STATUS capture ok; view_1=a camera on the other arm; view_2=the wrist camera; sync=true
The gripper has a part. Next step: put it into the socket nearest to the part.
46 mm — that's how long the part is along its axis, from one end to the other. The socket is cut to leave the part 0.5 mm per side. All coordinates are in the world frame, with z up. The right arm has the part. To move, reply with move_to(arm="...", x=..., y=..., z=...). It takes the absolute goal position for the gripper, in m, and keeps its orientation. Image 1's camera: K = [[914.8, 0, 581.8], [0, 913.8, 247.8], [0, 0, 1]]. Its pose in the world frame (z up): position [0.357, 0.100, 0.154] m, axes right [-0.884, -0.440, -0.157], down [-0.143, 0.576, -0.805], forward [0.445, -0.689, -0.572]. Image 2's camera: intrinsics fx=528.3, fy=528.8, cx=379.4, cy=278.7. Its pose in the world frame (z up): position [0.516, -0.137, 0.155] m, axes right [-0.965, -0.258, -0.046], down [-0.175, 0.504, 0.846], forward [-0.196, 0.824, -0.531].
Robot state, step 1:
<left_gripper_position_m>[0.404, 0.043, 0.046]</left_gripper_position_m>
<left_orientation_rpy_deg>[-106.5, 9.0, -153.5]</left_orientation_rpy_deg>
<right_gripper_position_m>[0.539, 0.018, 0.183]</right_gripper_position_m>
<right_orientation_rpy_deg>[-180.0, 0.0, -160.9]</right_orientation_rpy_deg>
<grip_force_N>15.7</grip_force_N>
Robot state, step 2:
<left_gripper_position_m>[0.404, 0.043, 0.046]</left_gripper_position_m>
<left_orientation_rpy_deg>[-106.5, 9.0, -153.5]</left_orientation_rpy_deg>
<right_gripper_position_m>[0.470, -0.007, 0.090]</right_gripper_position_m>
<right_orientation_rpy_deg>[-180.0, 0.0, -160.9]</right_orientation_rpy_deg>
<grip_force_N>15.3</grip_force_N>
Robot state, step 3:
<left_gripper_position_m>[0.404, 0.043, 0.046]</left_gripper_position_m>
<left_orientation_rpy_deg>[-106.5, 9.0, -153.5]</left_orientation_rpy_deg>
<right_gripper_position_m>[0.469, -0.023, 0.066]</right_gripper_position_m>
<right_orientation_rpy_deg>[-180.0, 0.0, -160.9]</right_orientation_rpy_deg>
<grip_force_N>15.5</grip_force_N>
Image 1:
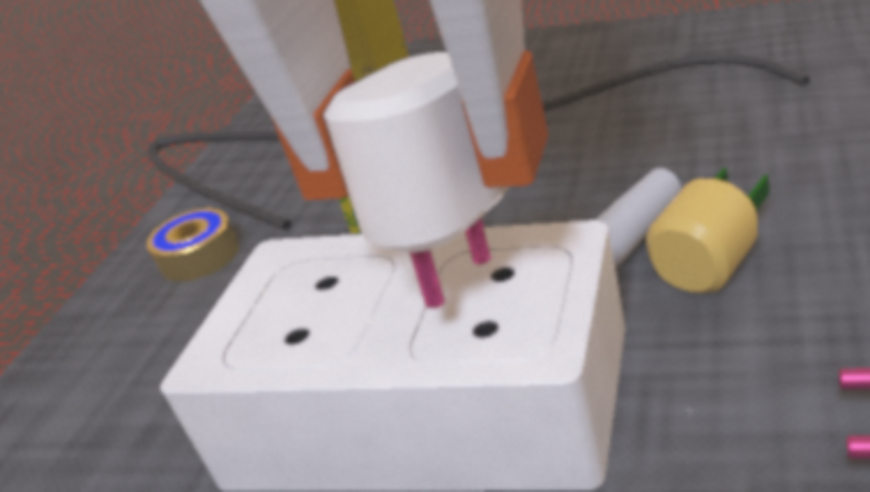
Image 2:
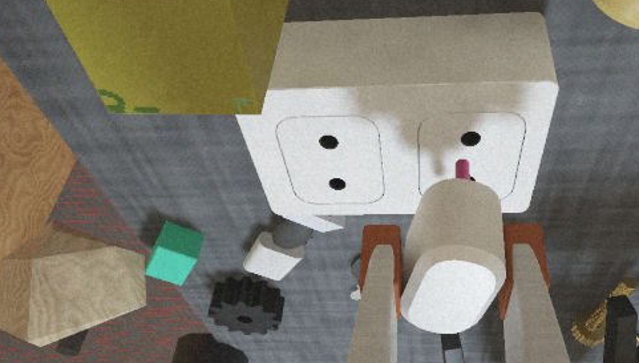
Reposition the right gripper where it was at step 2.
move_to(arm="right", x=0.470, y=-0.007, z=0.090)

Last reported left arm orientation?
[-106.5, 9.0, -153.5]

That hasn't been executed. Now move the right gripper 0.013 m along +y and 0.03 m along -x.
move_to(arm="right", x=0.439, y=-0.010, z=0.066)

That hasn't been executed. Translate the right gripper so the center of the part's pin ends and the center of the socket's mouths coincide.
move_to(arm="right", x=0.465, y=-0.028, z=0.058)
